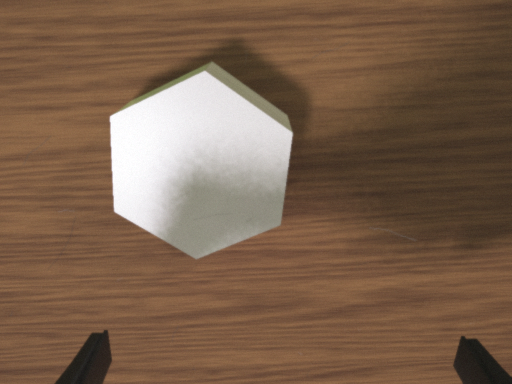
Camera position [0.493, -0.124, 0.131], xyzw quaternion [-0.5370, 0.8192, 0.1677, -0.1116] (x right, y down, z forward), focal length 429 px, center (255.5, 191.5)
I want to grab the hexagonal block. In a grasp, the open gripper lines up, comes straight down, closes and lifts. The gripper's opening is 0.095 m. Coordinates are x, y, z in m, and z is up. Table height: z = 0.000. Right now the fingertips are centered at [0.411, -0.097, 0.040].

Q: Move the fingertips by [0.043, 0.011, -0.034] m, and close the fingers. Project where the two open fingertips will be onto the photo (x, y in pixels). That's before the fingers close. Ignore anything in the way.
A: [43, 179] and [345, 185]

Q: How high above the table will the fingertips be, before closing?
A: 0.006 m

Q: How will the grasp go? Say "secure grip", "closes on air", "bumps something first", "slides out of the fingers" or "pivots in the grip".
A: secure grip
